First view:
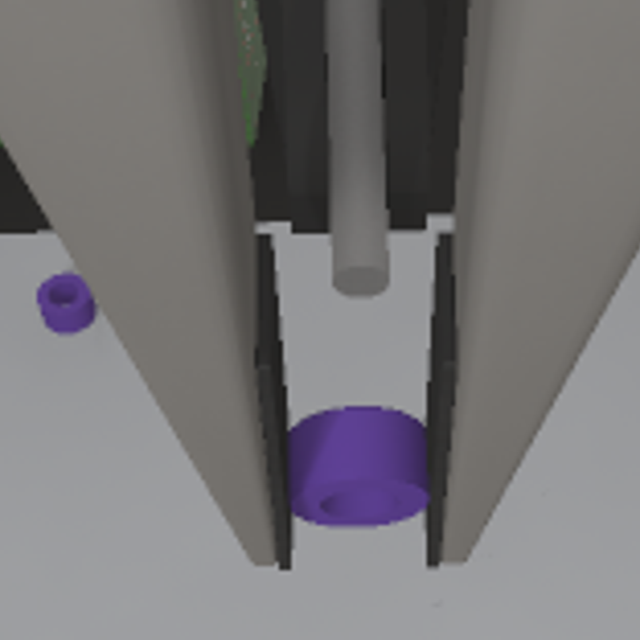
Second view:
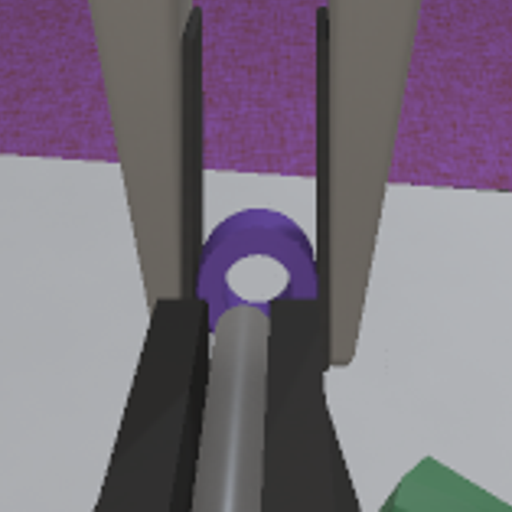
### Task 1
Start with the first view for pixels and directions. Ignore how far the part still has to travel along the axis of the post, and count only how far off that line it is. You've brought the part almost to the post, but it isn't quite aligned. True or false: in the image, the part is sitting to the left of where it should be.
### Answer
True
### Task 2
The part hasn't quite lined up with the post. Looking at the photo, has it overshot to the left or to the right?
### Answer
It has overshot to the left.
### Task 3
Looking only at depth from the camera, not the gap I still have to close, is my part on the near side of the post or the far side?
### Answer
It's on the far side.
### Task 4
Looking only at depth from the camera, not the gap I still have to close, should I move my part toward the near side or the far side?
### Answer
Toward the near side.
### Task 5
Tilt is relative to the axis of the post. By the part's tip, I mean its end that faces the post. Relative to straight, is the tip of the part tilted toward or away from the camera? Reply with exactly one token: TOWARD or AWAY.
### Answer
TOWARD
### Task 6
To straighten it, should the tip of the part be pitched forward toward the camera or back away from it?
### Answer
The tip should be pitched back away from the camera.
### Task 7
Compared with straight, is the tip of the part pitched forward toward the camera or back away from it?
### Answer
The tip is pitched forward toward the camera.
